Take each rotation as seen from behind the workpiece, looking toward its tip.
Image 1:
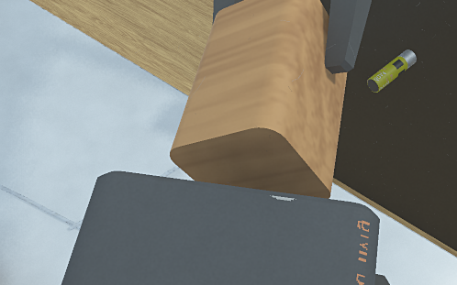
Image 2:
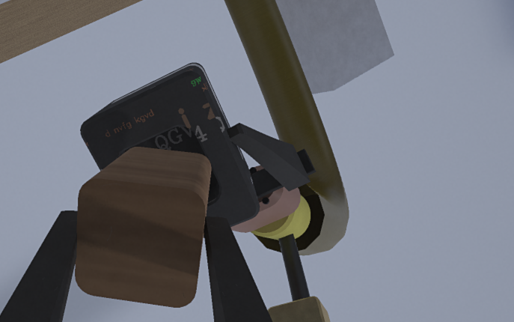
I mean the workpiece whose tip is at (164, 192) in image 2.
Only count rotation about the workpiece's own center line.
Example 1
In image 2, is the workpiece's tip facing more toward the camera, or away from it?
Away
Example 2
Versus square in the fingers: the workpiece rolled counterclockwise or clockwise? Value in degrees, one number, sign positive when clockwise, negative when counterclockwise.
2
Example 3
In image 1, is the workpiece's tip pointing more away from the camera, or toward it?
Toward
